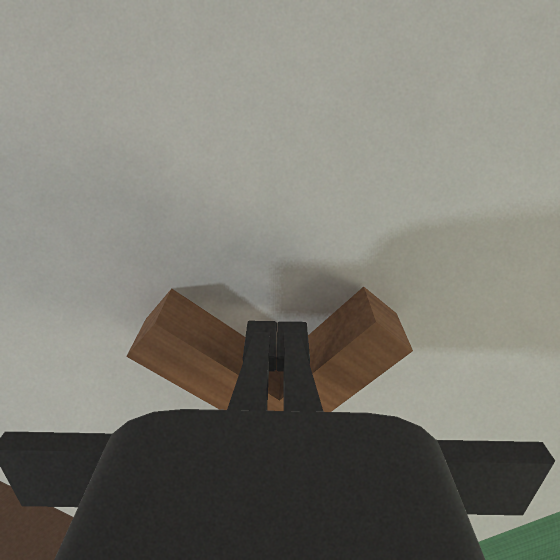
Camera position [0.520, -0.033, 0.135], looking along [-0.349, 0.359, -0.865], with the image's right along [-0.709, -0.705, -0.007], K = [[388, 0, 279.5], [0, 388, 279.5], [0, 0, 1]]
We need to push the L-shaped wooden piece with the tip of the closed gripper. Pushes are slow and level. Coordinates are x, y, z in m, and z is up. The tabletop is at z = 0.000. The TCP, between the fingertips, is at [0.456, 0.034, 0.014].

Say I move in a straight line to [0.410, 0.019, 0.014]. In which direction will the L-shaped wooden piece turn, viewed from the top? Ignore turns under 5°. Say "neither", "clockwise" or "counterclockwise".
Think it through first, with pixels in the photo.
The push goes from [277, 327] to [381, 372].
In the photo, it goes mostly right.
The center of mass is at [272, 364].
The push's line passes above the center of mass.
Pushing right, above the center of mass, turns it clockwise.
Answer: clockwise
